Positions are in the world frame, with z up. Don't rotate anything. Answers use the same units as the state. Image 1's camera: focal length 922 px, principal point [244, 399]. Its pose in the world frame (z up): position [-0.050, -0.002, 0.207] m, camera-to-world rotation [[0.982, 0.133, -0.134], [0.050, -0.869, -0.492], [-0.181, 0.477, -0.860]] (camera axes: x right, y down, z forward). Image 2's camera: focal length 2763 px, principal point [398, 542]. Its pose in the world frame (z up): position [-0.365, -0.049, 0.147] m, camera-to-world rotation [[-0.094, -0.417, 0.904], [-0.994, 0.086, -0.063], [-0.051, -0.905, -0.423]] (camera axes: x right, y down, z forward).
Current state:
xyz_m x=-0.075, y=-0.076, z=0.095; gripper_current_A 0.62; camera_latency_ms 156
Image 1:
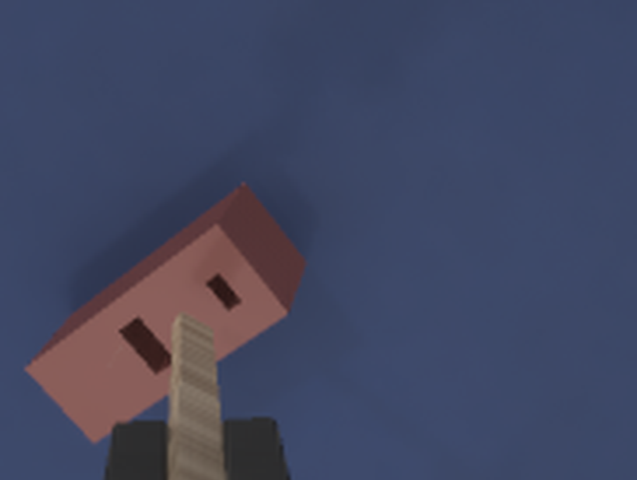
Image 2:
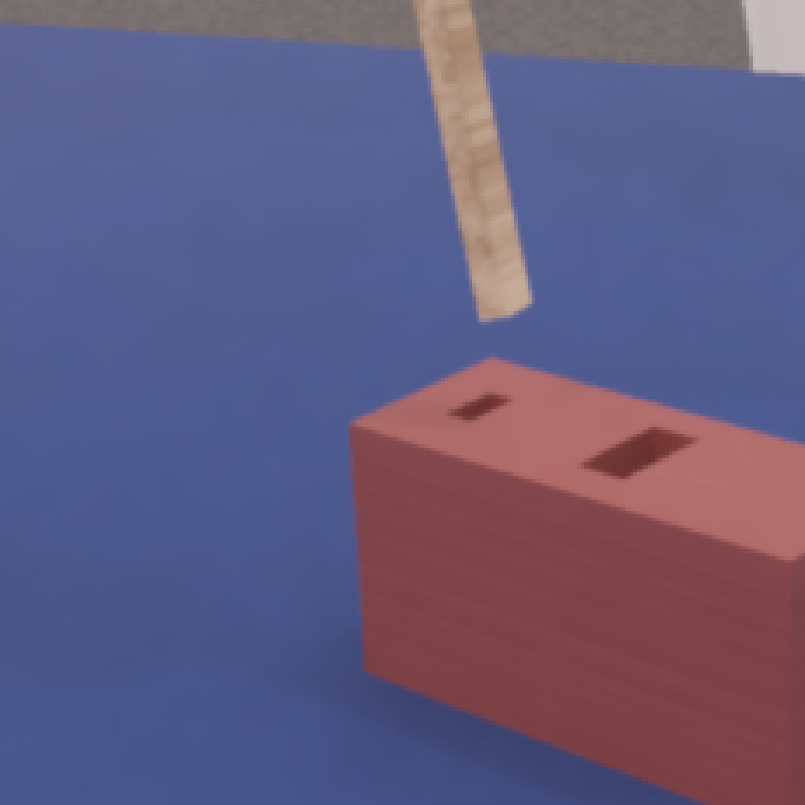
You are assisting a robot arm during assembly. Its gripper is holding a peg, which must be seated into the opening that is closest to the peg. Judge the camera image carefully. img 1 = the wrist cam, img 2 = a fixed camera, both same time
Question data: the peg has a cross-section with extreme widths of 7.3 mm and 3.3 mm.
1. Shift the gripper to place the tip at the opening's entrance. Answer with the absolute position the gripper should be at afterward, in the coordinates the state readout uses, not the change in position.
x=-0.071, y=-0.073, z=0.083
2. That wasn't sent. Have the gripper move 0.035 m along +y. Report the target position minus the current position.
x=0.000, y=0.035, z=0.000
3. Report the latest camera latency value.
156 ms
